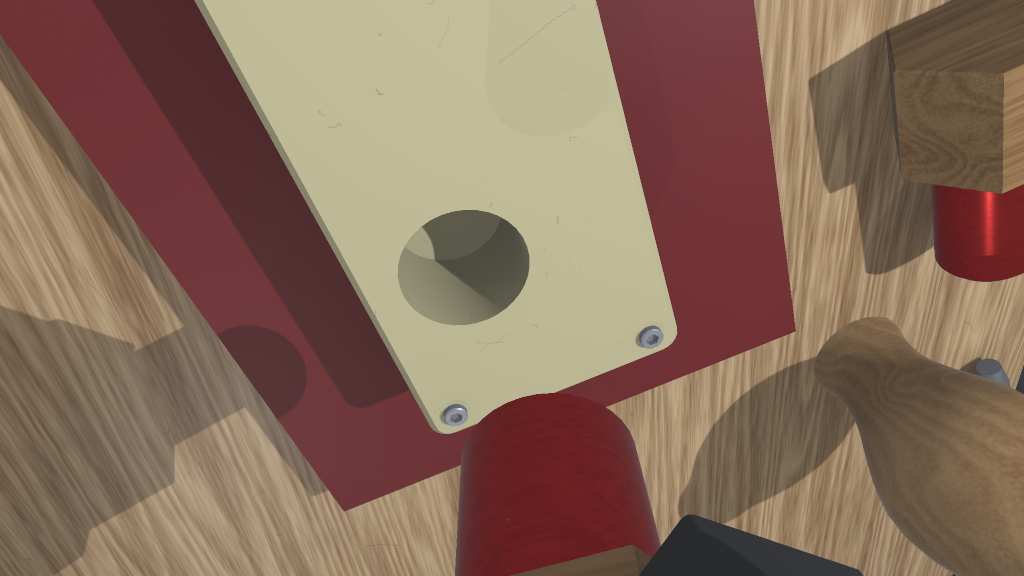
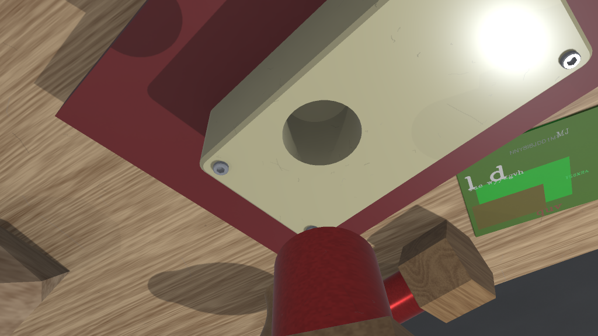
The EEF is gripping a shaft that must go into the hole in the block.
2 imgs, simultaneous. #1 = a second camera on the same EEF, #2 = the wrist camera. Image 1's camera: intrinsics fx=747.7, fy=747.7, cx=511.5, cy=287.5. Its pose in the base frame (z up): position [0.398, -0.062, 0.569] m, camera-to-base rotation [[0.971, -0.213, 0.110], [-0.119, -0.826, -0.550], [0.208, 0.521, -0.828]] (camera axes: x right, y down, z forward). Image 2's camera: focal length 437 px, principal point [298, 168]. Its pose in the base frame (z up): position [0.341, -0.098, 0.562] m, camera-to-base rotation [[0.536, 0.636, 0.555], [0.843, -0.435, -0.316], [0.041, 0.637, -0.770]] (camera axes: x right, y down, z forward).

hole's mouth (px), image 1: [464, 270]
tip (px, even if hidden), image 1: [548, 453]
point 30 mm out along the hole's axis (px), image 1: [500, 385]
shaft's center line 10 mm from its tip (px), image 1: [553, 512]
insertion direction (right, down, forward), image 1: [-0.21, -0.52, 0.83]
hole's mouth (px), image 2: [322, 134]
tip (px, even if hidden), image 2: [325, 262]
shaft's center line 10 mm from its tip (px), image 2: [328, 296]
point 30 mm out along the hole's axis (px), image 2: [333, 213]
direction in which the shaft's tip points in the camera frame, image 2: [-0.02, -0.47, 0.88]
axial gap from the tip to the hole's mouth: 39 mm
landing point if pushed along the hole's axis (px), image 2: [313, 151]
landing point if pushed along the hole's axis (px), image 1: [490, 290]
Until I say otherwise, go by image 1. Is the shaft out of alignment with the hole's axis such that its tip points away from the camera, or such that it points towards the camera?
away
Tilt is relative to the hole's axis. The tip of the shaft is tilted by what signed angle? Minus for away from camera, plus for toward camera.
-7°
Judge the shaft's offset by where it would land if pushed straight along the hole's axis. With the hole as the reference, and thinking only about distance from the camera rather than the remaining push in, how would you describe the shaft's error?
Further from the camera than the target
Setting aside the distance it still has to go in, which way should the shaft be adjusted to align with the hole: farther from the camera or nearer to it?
Nearer
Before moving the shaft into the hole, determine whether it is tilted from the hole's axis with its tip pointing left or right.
right
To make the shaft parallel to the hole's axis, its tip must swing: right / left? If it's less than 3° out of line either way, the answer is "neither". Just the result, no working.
left
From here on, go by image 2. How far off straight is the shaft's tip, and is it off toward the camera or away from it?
11°, away from the camera
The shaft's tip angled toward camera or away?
away
